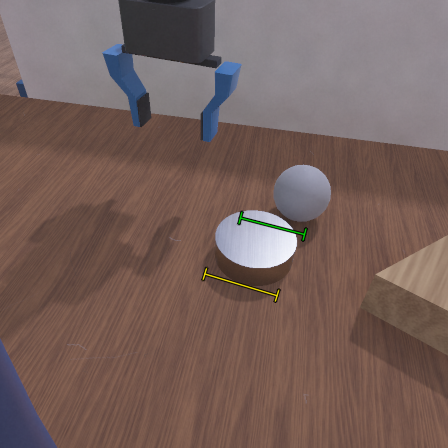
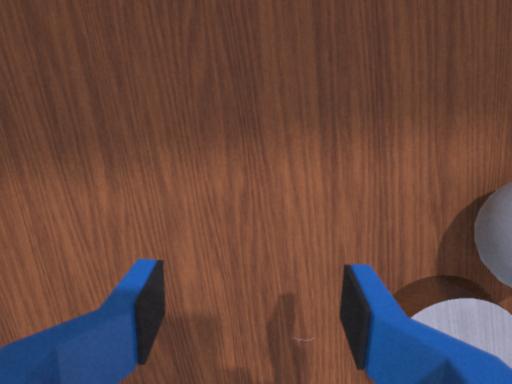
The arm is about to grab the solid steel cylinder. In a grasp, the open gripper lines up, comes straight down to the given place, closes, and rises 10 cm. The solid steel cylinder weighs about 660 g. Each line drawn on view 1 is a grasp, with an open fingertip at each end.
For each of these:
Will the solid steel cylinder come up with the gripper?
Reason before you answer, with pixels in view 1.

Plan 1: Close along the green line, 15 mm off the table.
Open fingertips: [240, 217] and [304, 234]
Way in: a finger hits the solid steel cylinder at [235, 217].
Answer: No.
